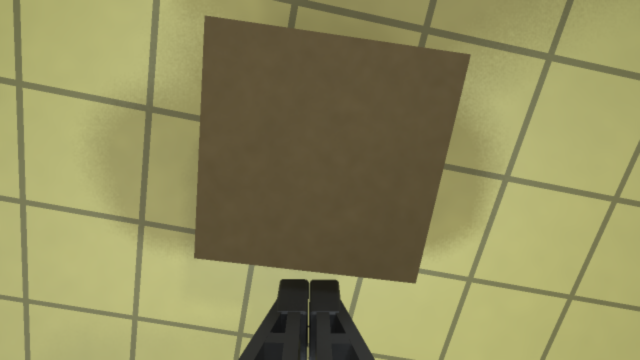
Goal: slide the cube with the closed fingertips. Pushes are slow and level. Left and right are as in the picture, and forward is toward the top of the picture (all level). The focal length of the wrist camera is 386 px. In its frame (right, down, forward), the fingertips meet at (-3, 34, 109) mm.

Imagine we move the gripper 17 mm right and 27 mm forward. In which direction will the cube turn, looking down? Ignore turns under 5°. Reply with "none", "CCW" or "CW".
CCW
